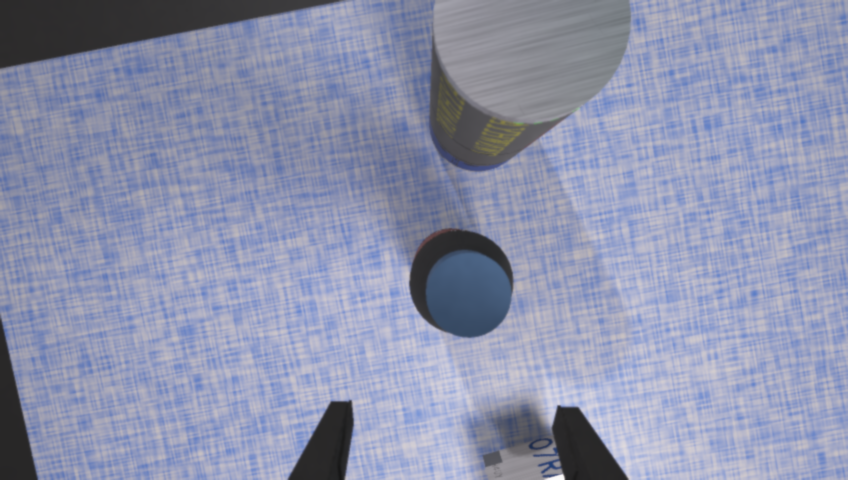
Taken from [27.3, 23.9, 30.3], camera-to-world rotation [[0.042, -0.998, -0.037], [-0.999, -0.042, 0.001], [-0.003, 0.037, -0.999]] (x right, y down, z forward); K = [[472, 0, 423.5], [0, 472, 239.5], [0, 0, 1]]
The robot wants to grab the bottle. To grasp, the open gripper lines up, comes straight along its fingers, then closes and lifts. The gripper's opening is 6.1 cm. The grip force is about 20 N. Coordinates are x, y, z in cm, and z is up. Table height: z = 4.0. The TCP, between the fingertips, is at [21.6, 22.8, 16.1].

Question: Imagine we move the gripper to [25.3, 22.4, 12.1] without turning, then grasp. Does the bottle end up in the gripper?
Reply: Yes

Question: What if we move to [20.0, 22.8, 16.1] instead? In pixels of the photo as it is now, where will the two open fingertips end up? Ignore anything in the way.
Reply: [351, 460] and [551, 465]

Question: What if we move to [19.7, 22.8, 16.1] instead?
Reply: [351, 472] and [551, 477]

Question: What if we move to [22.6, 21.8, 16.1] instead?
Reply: [389, 378] and [591, 383]

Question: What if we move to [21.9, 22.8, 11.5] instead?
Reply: [371, 356] and [523, 360]

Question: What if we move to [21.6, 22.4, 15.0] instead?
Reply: [371, 397] and [557, 402]

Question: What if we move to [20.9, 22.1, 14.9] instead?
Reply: [381, 415] and [566, 420]

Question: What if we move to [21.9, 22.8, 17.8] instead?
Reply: [344, 424] and [571, 429]

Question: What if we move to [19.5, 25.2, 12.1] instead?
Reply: [306, 419] and [462, 423]
